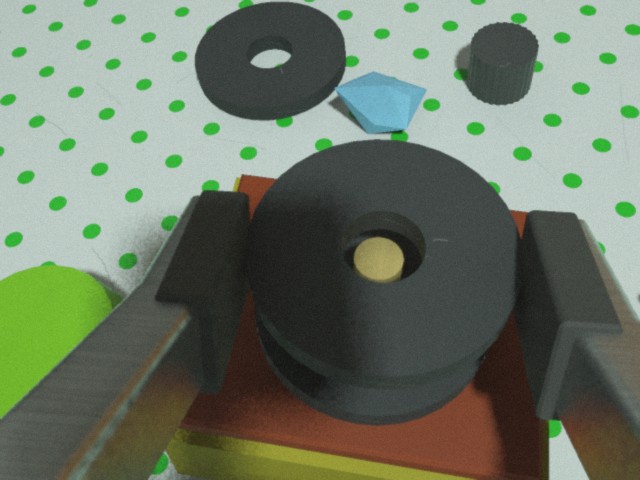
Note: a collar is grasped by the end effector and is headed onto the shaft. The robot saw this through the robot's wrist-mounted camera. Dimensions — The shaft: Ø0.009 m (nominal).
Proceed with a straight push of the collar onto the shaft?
Yes. It's lined up and straight, so slide it straight on.
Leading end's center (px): (381,263)
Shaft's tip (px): (378,258)
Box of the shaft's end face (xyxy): [354, 237, 403, 279]
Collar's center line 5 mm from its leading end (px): (383,248)
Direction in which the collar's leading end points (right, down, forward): [0.01, 0.54, 0.84]
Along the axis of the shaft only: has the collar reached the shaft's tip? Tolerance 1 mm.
Yes
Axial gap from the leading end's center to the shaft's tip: 0.02 cm
